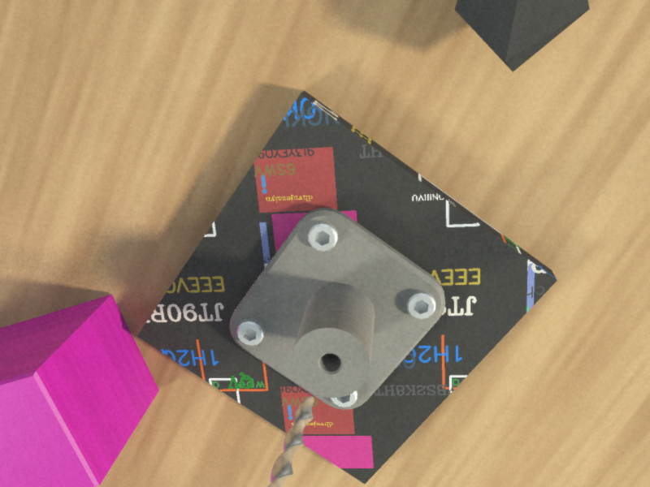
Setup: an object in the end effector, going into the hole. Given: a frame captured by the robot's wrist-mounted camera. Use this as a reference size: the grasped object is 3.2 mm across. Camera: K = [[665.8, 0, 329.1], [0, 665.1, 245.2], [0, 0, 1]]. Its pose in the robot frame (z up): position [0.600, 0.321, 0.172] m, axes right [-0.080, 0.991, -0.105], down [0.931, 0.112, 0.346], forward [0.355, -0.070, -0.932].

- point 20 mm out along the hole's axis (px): [316, 429]
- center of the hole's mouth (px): [330, 363]
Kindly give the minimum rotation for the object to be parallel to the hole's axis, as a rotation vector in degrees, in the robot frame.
[-4, 4, 0]
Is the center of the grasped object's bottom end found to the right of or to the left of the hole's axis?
left
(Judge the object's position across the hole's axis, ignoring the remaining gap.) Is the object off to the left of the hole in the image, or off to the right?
It's off to the left.
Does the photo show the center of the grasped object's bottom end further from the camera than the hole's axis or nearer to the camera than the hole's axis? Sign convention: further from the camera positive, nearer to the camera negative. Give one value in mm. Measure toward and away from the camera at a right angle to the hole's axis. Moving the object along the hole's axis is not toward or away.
5
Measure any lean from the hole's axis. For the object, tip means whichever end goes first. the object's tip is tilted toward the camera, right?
no
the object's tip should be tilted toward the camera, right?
yes
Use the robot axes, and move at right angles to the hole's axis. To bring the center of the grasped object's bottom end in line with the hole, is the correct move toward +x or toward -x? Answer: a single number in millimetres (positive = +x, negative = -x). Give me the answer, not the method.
-4
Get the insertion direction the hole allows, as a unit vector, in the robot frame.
[0.00, 0.00, -1.00]
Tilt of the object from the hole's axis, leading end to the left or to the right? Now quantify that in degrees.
right, 4°
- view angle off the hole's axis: 31°
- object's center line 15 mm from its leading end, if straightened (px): [296, 457]
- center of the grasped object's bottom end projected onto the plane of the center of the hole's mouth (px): [314, 382]
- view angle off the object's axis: 31°
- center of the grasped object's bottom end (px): [309, 403]
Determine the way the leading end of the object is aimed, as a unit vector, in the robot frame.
[0.08, 0.06, -0.99]
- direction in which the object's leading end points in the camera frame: [0.16, -0.27, 0.95]
